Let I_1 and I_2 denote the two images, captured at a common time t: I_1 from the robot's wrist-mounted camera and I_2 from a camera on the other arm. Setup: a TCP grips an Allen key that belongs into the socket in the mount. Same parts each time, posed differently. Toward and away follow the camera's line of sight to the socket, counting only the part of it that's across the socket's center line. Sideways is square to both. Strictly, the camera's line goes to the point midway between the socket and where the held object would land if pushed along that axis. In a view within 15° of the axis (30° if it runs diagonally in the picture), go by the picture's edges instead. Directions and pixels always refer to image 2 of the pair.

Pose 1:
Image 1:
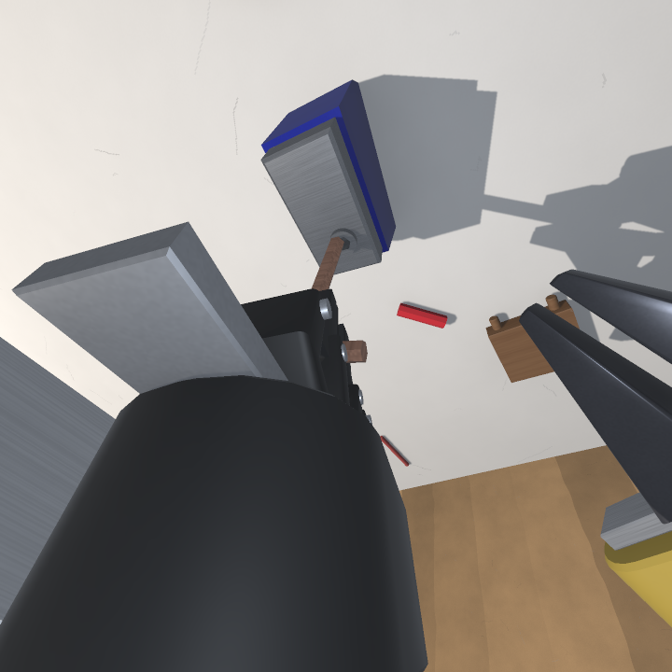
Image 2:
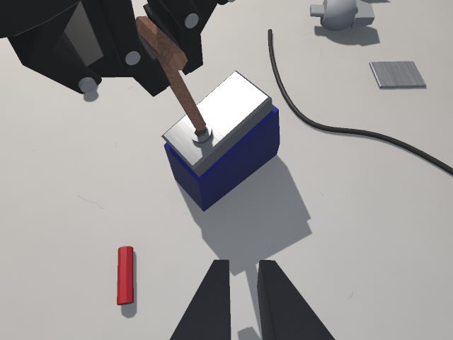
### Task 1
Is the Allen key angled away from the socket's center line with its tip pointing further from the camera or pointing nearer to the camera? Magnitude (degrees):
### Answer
4 deg nearer
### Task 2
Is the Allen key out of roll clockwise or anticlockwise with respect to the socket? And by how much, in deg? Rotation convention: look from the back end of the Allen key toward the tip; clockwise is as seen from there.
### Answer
5 deg clockwise
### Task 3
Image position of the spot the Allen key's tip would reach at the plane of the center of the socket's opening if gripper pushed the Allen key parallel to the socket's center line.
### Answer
(201, 127)
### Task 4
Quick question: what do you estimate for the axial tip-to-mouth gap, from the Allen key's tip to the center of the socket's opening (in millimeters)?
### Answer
1.1

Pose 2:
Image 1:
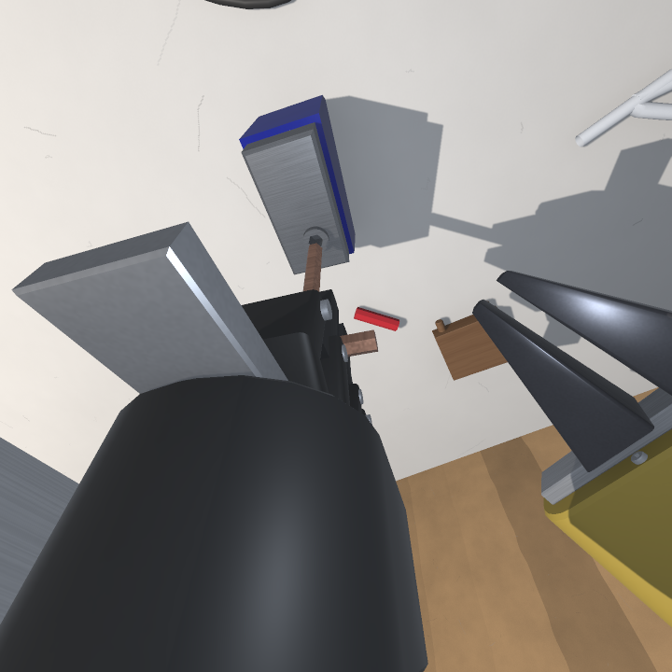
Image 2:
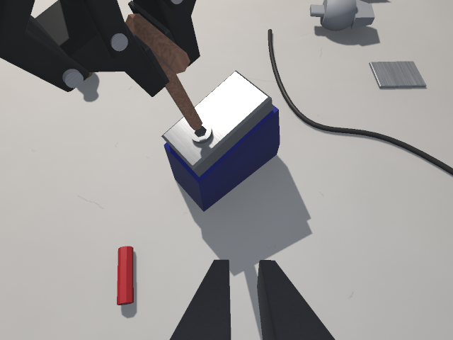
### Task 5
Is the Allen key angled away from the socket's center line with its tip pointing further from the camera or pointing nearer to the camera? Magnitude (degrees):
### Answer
0 deg
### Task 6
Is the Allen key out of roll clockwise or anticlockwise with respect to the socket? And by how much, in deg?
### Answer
0 deg
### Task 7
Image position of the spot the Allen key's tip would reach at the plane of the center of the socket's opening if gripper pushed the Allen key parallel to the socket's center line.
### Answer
(200, 131)
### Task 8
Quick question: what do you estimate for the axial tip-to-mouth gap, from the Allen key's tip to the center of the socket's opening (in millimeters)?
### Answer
7.3

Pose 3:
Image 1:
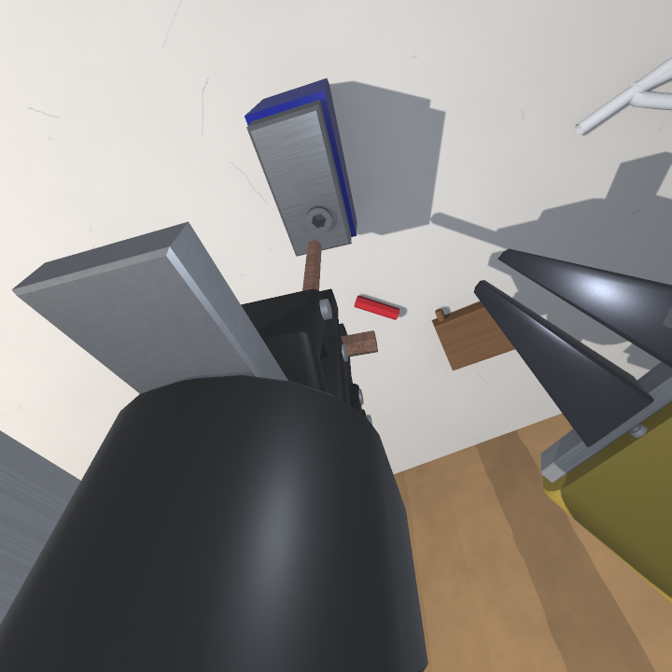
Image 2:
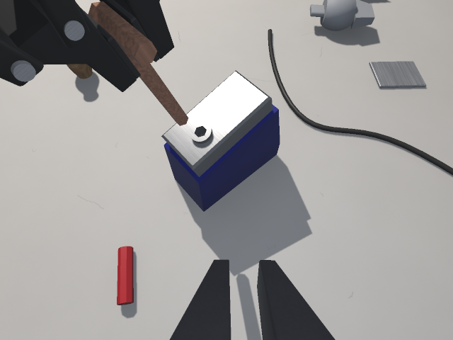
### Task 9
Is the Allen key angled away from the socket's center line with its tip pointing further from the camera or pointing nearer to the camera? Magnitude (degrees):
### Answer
0 deg
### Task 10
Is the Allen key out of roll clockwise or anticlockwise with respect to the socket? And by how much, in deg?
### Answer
1 deg anticlockwise
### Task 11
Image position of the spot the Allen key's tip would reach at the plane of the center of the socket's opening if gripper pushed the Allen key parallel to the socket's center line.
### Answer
(191, 133)
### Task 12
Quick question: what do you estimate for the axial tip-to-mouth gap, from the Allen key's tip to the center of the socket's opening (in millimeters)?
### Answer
14.9

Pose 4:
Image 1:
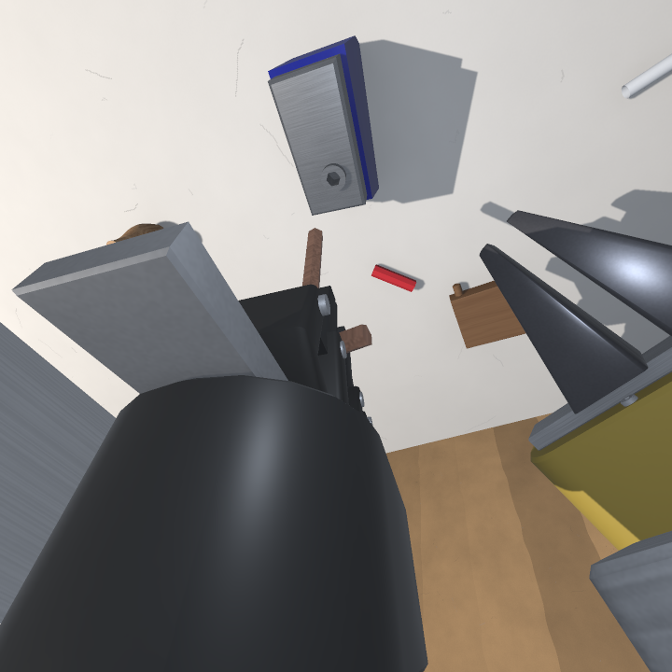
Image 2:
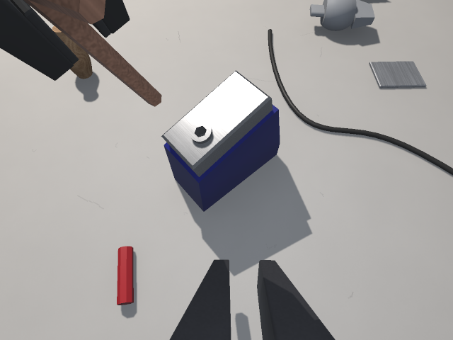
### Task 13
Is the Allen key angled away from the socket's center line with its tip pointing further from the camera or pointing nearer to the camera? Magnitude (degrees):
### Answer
6 deg further
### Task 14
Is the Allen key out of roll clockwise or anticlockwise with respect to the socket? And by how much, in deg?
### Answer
17 deg anticlockwise
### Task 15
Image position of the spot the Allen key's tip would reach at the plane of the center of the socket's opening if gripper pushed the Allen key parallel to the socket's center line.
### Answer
(182, 136)
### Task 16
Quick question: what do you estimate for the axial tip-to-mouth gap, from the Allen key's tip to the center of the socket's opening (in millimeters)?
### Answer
35.8

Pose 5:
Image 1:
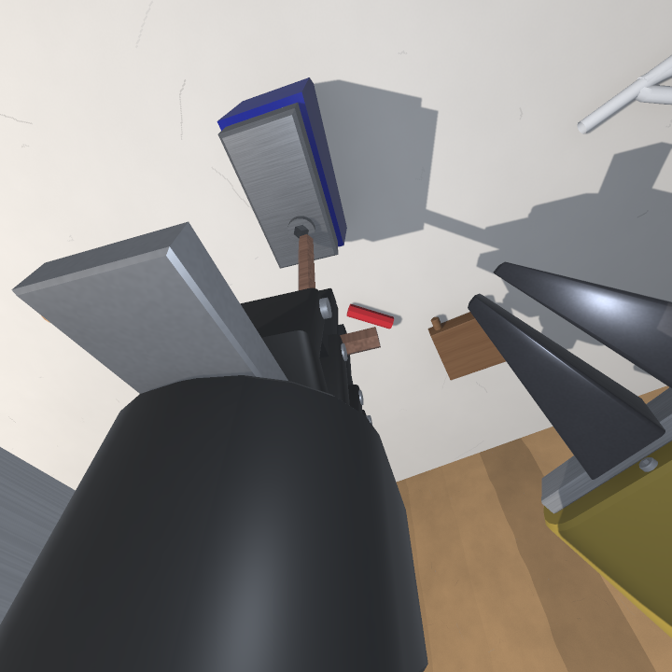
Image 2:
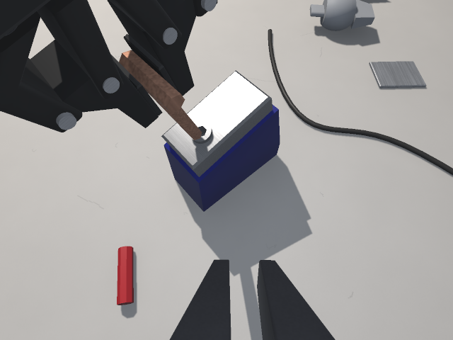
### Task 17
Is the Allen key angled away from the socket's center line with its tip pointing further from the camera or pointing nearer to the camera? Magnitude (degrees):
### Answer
4 deg further
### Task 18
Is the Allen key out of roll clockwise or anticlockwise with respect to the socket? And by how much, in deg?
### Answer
1 deg anticlockwise
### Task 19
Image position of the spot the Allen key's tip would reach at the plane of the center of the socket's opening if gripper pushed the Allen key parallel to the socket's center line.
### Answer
(197, 136)
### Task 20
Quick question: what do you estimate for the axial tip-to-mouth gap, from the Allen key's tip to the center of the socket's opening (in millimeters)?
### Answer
2.3
